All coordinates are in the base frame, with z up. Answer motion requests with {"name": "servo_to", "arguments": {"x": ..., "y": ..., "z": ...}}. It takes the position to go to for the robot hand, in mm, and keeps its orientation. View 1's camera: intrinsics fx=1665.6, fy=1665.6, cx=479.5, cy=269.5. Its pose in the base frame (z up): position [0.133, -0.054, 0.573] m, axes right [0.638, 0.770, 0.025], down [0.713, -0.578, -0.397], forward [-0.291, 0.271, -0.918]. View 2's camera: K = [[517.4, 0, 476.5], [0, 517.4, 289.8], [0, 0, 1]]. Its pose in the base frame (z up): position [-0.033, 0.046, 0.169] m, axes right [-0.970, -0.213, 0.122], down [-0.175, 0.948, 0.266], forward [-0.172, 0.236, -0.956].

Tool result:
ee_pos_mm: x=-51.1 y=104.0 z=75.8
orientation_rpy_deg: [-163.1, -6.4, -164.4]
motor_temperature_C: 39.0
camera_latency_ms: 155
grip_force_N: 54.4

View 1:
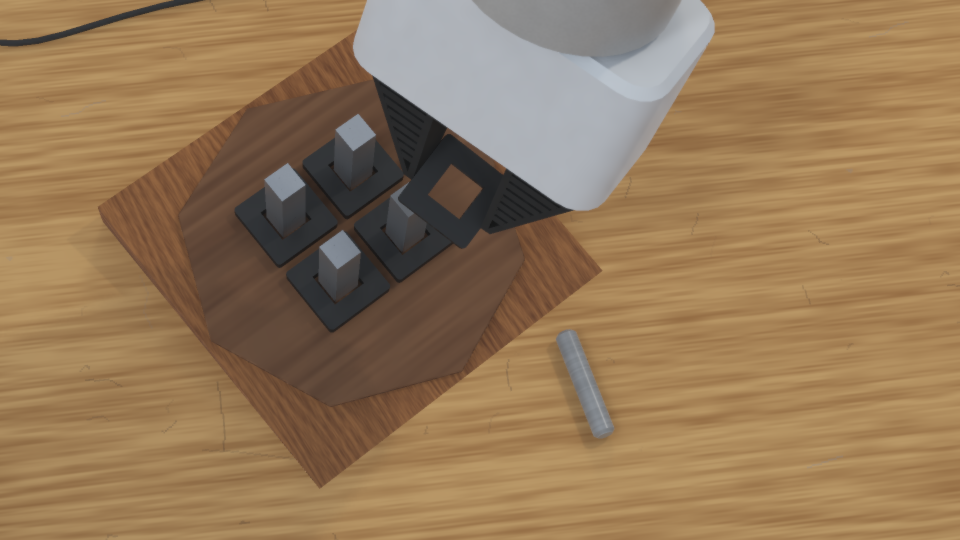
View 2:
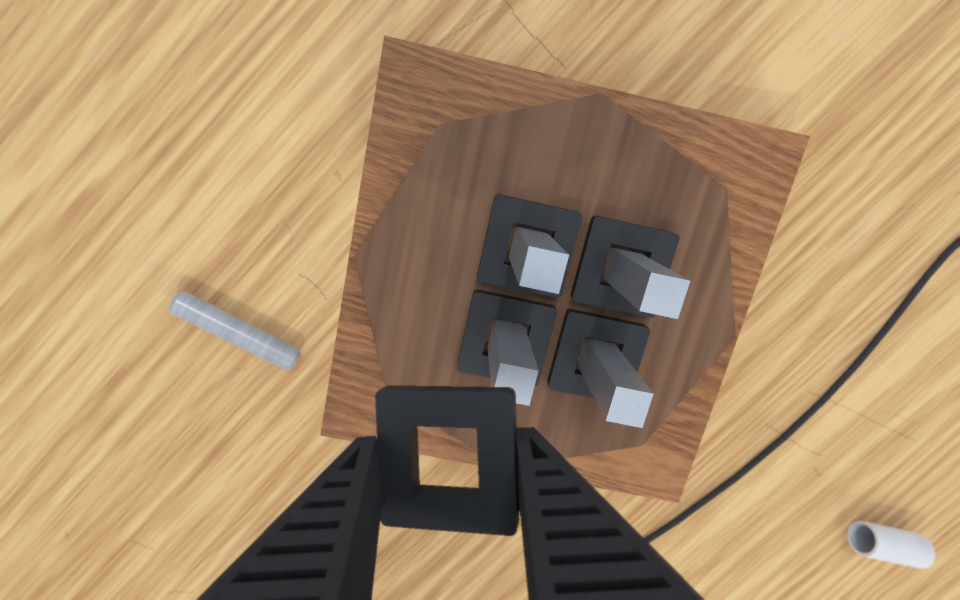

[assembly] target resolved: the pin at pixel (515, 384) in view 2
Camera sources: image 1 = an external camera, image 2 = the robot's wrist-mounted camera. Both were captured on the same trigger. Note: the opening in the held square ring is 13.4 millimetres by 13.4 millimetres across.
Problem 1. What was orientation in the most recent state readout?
[-163.1, -6.4, -164.4]

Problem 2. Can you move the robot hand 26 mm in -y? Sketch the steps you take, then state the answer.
Now at x=-51.1 y=104.0 z=75.8
Move by x=0.0 y=-26.0 z=0.0
x: -51.1 + 0.0 = -51.1
y: 104.0 - 26.0 = 78.0
z: 75.8 + 0.0 = 75.8
Answer: {"name": "servo_to", "arguments": {"x": -51.1, "y": 78.0, "z": 75.8}}
